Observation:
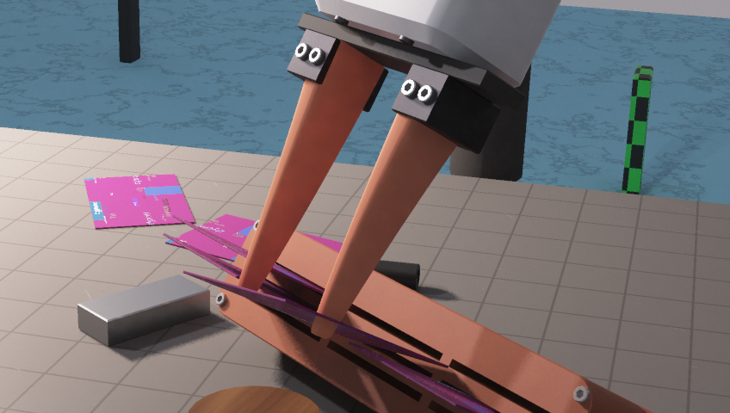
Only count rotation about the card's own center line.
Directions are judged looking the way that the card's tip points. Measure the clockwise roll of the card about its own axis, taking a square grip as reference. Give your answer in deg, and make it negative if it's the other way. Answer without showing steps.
-9
